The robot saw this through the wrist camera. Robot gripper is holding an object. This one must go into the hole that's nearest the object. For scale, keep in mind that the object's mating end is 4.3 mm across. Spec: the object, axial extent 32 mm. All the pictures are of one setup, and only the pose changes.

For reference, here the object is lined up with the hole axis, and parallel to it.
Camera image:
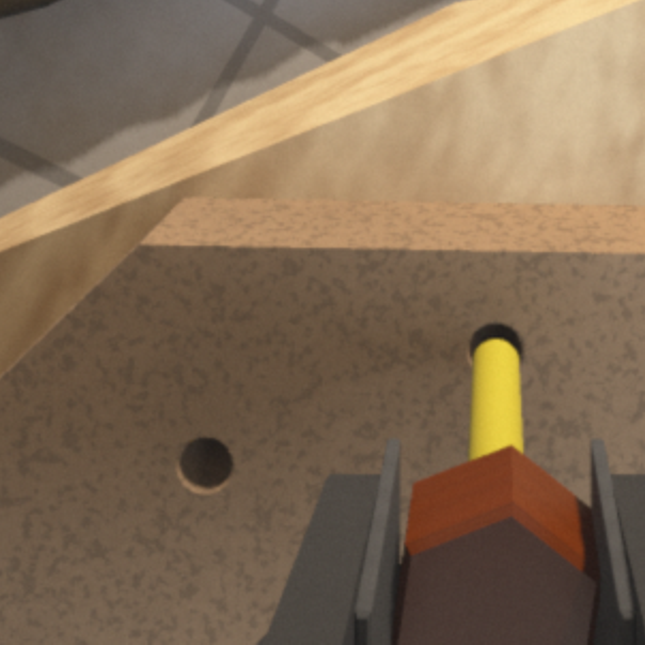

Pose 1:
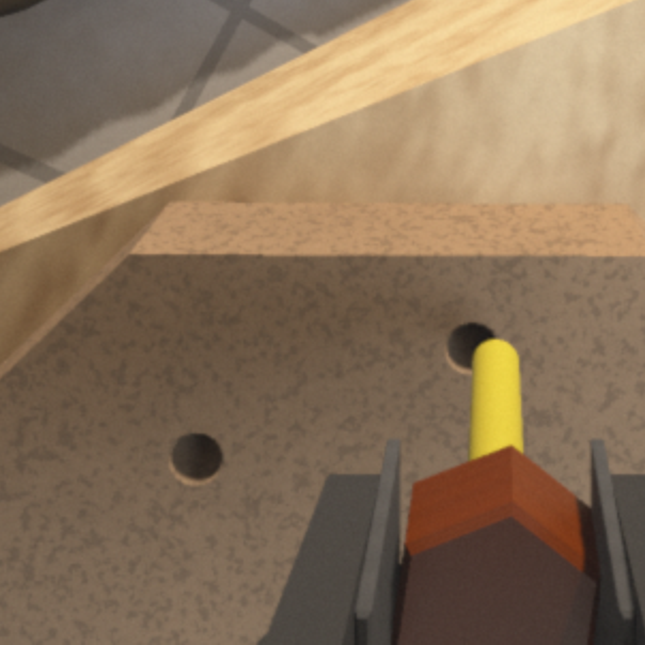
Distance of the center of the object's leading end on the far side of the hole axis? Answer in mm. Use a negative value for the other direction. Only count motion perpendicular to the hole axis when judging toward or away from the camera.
-2.6
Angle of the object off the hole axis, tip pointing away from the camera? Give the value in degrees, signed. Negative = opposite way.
2.8
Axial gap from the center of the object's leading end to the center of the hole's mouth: 7.6 mm

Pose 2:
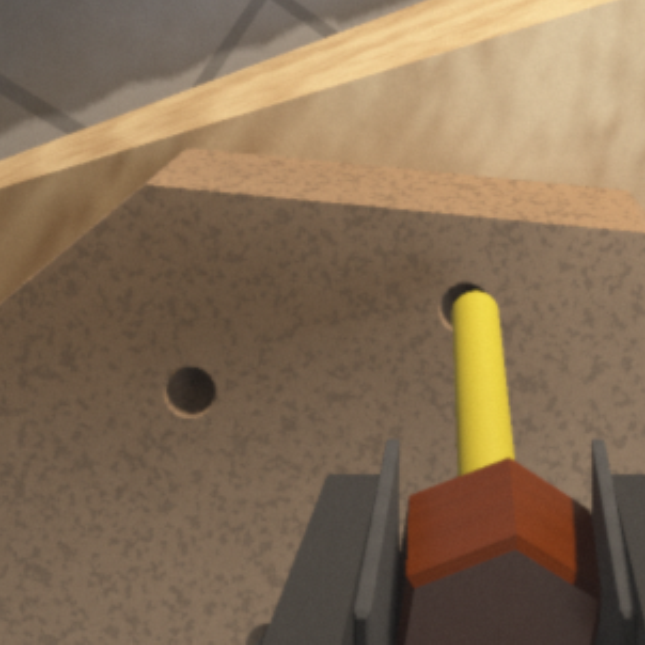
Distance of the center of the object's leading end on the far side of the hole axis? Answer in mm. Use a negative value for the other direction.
-4.3
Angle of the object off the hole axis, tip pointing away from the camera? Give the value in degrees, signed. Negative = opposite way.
-11.0
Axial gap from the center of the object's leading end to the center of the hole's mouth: 10.5 mm

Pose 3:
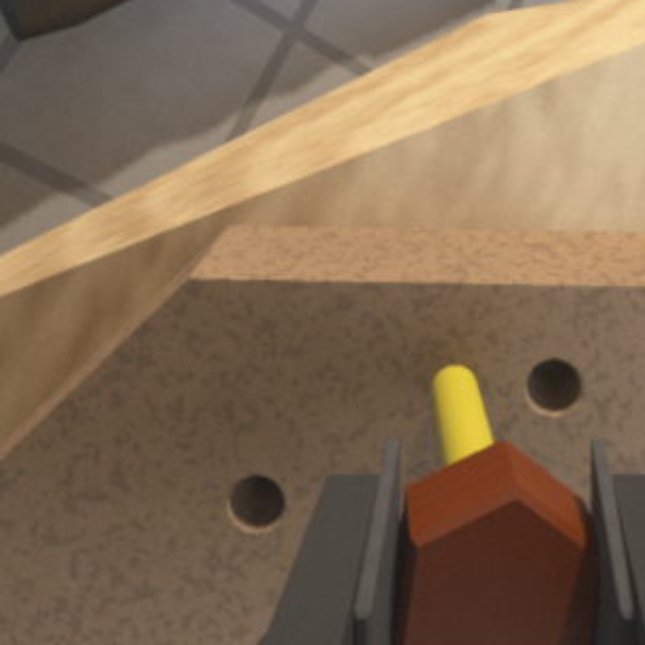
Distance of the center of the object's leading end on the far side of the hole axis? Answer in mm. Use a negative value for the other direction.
-0.2
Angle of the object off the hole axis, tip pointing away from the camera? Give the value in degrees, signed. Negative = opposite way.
5.6
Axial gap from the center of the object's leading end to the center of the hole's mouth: 0.5 mm
